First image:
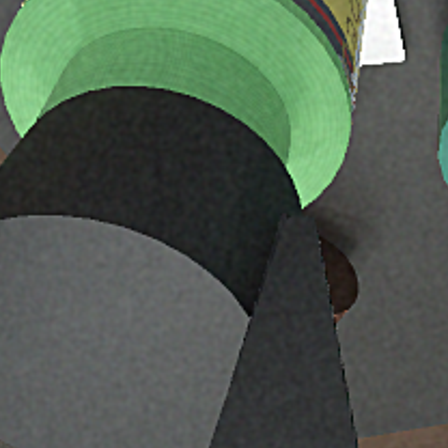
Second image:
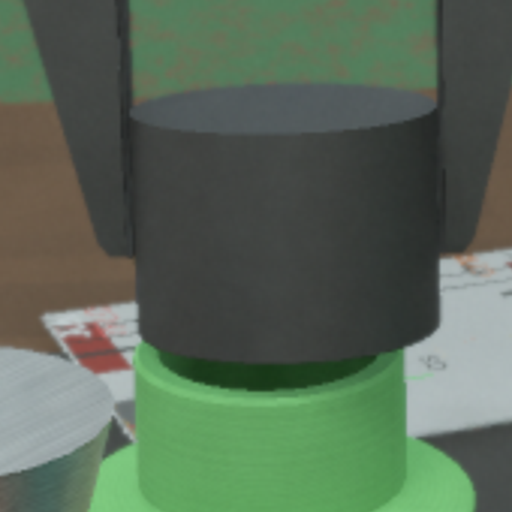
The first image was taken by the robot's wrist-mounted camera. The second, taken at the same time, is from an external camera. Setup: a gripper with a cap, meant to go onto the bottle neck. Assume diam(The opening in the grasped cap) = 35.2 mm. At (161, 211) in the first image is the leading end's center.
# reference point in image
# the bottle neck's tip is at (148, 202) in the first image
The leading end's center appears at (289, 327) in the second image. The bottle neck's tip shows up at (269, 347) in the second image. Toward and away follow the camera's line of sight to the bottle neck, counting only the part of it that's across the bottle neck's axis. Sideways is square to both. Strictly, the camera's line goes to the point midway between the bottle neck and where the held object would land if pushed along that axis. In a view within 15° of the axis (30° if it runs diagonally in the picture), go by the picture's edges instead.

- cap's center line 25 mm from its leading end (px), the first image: (98, 338)
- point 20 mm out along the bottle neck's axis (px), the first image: (108, 313)
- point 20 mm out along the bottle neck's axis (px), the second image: (265, 196)
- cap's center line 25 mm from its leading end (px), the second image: (283, 129)
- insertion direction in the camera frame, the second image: [0.01, 0.95, 0.33]
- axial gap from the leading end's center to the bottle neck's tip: 2.6 mm
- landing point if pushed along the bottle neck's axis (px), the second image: (289, 346)
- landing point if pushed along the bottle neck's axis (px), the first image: (165, 198)
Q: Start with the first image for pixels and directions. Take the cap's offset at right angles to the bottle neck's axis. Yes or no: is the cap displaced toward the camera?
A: Yes
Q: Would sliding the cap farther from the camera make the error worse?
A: No
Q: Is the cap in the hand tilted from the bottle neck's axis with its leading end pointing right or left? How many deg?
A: right, 4.4 degrees
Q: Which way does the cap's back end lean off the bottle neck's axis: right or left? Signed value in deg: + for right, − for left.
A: -4.4
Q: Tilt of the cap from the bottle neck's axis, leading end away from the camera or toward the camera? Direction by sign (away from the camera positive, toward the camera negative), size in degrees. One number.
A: 6.2
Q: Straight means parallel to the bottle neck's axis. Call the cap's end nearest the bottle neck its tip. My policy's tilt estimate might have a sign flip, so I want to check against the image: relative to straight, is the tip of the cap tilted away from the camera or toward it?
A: The tip is tilted away from the camera.
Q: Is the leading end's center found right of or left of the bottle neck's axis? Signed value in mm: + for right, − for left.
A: 1.9
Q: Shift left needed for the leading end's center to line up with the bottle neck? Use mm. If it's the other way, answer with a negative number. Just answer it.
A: 1.9
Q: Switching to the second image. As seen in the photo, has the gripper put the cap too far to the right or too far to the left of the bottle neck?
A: It has put it too far to the right.
